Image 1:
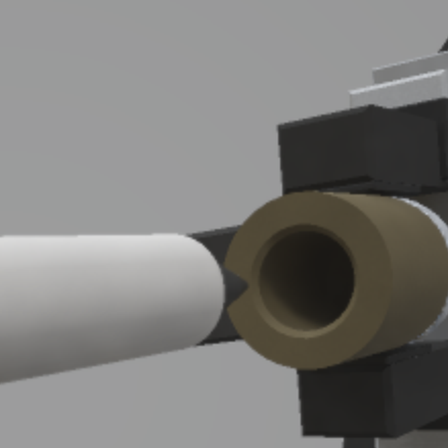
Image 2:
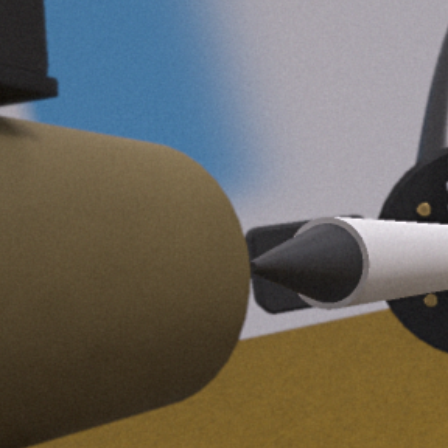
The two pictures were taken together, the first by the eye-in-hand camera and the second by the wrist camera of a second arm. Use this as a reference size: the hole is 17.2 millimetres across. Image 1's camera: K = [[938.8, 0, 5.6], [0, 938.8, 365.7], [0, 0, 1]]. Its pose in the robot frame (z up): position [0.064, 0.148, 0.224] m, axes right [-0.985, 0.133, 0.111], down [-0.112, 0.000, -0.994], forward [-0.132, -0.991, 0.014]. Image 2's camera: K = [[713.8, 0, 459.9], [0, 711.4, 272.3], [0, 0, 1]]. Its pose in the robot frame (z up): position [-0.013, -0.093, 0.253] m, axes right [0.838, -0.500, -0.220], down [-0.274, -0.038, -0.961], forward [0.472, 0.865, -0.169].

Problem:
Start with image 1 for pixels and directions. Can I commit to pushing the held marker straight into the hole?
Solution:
Yes. It's lined up and straight, so guide it straight in.
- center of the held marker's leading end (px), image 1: [243, 285]
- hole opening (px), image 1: [302, 281]
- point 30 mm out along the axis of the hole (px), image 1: [215, 290]
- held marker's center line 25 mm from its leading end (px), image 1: [156, 294]
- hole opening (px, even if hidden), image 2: [137, 275]
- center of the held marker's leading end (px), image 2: [251, 267]
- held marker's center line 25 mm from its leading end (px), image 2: [338, 262]
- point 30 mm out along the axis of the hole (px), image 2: [286, 267]
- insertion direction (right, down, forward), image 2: [-0.34, 0.04, -0.94]
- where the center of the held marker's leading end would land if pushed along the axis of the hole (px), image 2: [136, 273]
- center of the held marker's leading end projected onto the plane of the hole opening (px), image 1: [303, 279]
